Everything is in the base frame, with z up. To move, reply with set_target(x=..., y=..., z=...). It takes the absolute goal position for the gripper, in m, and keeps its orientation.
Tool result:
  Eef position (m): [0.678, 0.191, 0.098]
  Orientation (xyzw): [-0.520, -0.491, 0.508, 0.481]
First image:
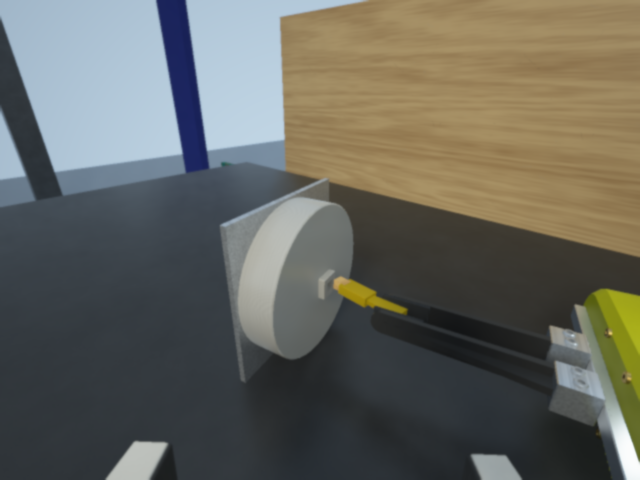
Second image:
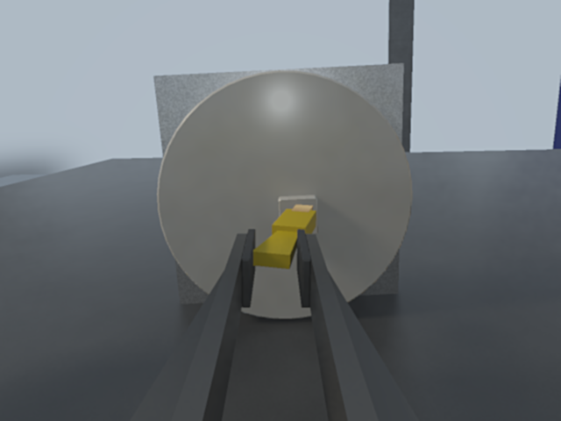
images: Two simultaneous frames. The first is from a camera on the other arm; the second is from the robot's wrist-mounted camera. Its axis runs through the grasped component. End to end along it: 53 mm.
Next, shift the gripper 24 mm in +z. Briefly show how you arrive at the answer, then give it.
Now at [0.678, 0.191, 0.098]
Move by [0.000, 0.000, 0.024]
x: 0.678 + 0.000 = 0.678
y: 0.191 + 0.000 = 0.191
z: 0.098 + 0.024 = 0.122
Answer: set_target(x=0.678, y=0.191, z=0.122)
